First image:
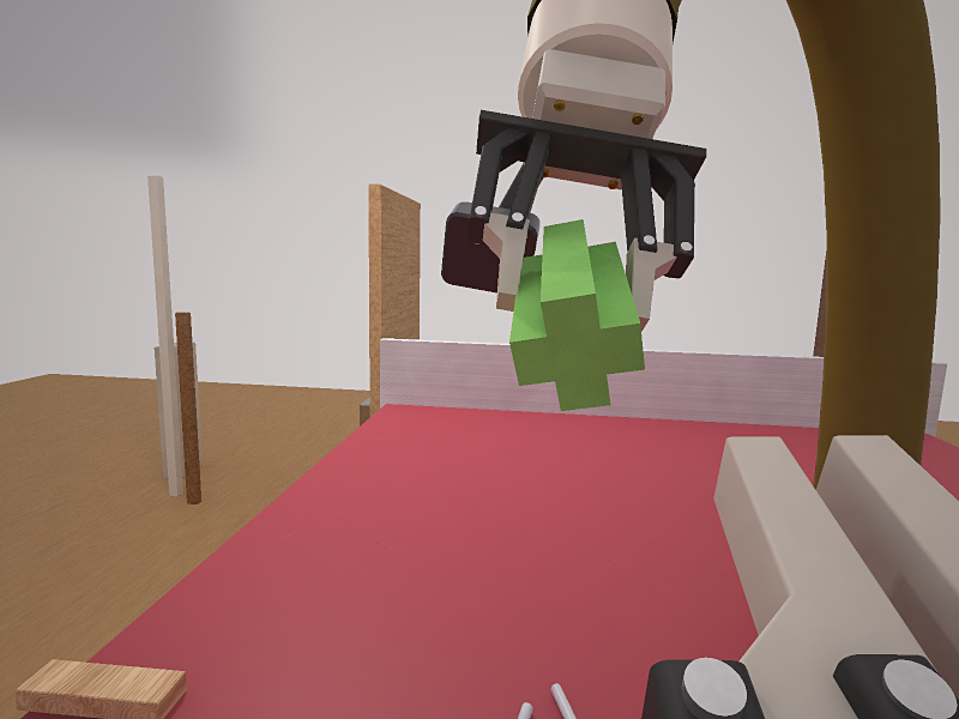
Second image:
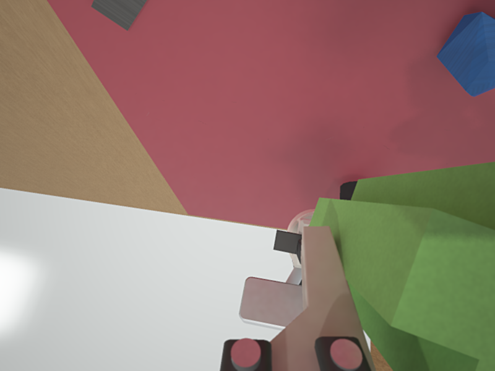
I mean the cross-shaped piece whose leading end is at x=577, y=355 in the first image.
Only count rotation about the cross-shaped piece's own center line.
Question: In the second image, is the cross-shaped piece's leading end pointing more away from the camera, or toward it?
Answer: Away
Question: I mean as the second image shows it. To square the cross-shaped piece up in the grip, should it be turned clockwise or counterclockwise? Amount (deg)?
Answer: 21 deg counterclockwise
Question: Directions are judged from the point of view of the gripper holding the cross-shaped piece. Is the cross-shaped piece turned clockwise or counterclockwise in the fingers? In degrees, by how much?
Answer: 21 deg clockwise
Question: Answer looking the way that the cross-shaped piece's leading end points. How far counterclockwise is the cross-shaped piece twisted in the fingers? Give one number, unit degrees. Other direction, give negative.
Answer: -21
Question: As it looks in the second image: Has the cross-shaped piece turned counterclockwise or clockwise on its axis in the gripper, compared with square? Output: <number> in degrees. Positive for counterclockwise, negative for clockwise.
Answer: -21
